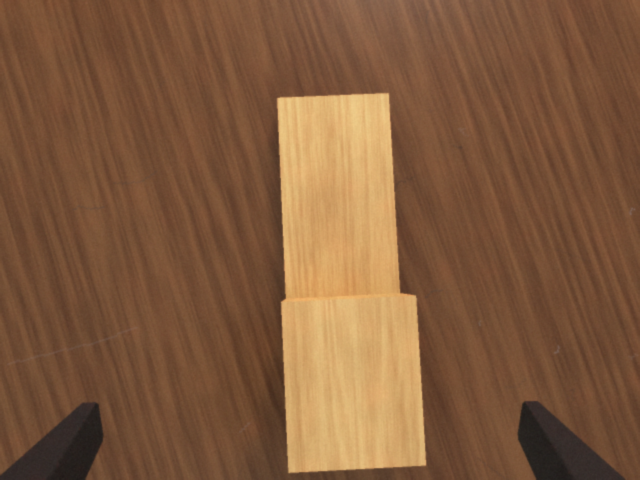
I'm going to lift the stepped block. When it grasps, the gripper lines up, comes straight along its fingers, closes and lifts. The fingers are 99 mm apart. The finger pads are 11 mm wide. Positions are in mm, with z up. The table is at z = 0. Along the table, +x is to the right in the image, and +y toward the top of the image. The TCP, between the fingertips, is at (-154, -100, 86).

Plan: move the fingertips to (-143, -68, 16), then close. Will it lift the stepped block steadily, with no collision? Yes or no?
Yes
